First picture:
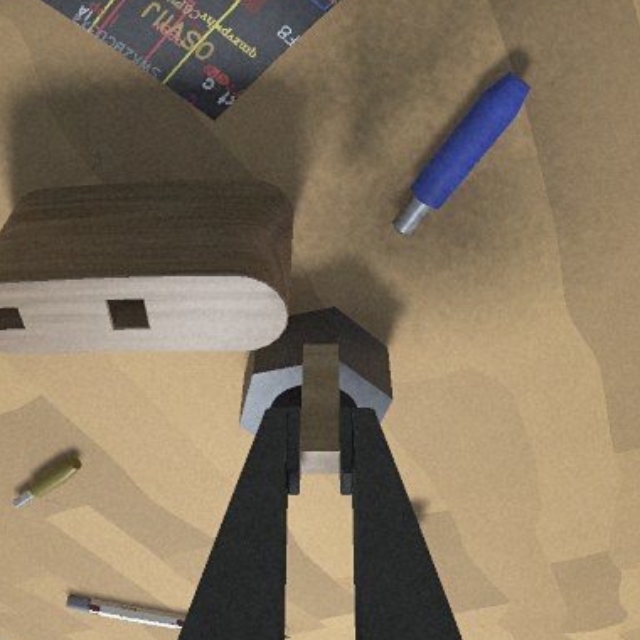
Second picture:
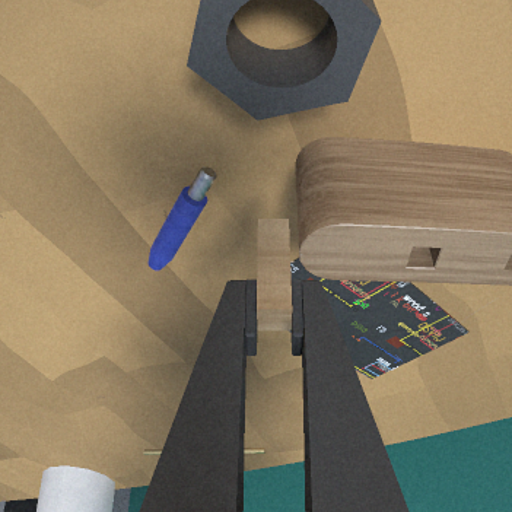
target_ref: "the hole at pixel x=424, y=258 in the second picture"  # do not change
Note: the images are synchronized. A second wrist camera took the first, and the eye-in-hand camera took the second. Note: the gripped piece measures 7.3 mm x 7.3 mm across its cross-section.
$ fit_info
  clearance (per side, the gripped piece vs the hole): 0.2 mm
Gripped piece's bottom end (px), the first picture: [320, 356]
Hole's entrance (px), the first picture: [127, 314]
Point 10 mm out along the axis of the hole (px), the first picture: [118, 348]
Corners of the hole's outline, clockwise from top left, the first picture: [106, 300], [143, 300], [148, 328], [113, 328]
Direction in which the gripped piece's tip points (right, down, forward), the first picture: [0.01, -0.81, 0.58]
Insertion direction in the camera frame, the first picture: [0.00, -0.81, 0.59]
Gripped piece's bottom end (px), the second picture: [273, 229]
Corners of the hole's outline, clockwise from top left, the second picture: [413, 247], [441, 248], [434, 268], [407, 267]
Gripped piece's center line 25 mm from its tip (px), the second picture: [274, 311]
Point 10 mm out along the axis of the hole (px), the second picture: [430, 287]
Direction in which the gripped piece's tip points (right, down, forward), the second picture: [-0.01, -0.80, 0.60]
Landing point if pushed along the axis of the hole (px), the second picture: [273, 224]
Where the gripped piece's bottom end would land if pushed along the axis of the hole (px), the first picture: [320, 351]
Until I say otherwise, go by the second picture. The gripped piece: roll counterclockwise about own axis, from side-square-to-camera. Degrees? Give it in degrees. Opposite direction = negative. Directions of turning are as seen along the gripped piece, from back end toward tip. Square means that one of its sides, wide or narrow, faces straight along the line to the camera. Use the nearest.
0
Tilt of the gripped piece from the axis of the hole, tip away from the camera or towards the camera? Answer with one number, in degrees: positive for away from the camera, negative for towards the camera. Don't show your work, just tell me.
1
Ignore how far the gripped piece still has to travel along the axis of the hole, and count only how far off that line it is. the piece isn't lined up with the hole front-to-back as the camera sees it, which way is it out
forward, toward the camera
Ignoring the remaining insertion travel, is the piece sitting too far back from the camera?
No.
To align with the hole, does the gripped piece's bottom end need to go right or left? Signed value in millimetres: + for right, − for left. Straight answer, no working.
37
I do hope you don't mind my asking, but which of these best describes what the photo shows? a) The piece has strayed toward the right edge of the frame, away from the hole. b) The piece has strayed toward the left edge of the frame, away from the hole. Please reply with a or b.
b
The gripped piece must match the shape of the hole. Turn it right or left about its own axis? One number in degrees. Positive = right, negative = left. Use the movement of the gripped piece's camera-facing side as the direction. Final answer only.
2
